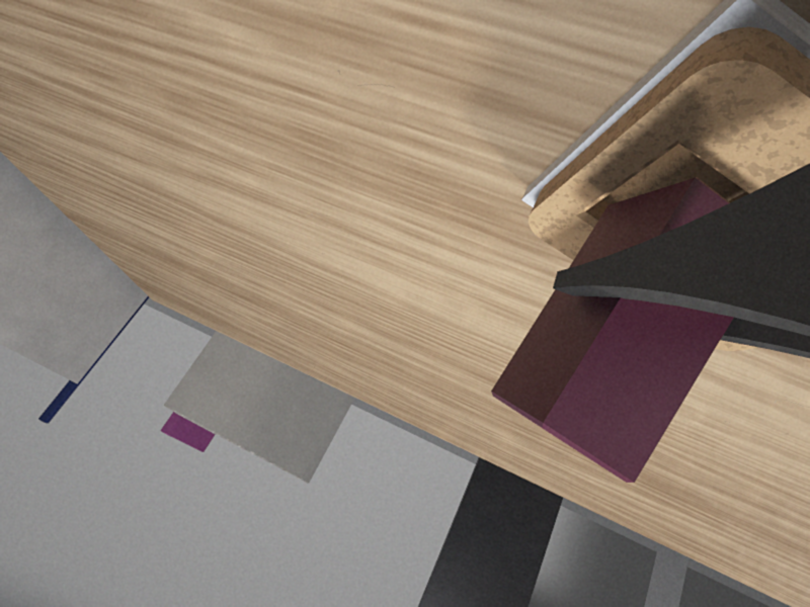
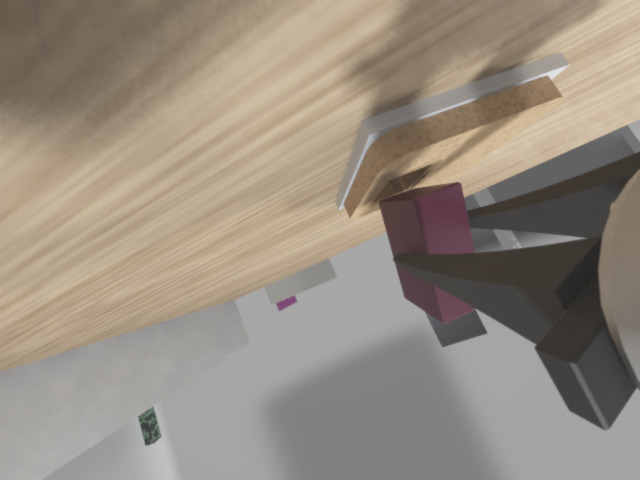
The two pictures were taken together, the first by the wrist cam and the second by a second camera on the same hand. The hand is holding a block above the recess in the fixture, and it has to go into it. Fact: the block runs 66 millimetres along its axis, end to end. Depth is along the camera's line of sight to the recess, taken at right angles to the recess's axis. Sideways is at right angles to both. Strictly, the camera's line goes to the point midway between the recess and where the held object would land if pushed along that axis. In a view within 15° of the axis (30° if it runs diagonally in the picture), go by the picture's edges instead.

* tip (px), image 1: [685, 218]
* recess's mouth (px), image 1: [663, 212]
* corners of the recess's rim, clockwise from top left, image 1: [583, 215], [677, 148], [762, 208], [652, 261]
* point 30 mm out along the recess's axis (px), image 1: [636, 296]
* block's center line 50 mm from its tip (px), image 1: [585, 379]
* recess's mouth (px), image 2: [400, 187]
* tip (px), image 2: [414, 192]
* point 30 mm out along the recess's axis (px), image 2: [424, 234]
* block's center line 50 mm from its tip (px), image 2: [434, 276]
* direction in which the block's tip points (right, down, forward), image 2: [-0.31, -0.93, -0.19]
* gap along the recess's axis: 7.7 mm
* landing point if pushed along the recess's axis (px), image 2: [407, 179]
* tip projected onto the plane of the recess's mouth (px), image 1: [691, 197]
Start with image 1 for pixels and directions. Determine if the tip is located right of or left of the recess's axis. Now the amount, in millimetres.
right, 5.6 mm
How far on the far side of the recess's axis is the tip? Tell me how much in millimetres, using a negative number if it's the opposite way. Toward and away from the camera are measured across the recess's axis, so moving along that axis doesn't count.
-7.5
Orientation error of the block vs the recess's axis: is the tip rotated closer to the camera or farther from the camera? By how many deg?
closer, 16°
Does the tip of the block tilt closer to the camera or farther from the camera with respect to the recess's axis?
closer
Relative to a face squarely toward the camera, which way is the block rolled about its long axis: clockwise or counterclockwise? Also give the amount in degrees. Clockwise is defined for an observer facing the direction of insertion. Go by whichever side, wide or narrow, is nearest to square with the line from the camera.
clockwise, 29°
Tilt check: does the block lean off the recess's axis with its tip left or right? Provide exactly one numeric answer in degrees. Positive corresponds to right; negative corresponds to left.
+13
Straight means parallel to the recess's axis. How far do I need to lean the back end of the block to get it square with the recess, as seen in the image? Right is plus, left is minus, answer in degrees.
13°
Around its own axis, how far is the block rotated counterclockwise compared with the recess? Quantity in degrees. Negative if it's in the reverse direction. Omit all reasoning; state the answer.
-1
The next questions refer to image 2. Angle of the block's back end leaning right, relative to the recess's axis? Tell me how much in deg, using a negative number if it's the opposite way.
-12
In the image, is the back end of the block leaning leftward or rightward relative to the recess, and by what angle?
Leftward, 12°
